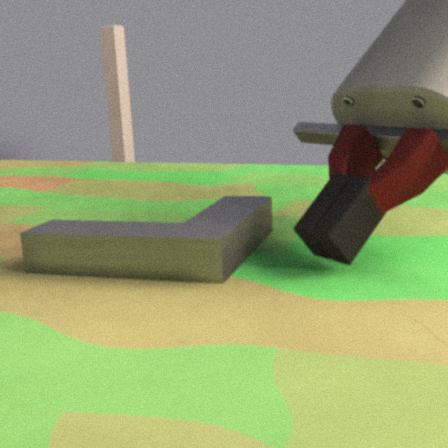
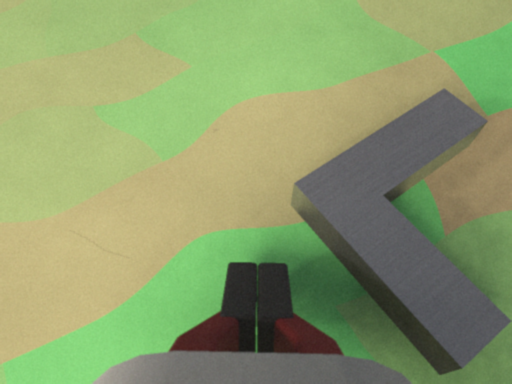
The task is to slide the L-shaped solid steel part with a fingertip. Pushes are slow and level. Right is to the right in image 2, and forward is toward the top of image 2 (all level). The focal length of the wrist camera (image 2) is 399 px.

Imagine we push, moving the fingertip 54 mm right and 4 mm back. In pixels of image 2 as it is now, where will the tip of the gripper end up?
(419, 295)

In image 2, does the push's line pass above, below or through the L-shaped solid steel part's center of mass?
Below it

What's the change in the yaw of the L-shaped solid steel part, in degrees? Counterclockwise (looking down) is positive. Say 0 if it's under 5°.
22
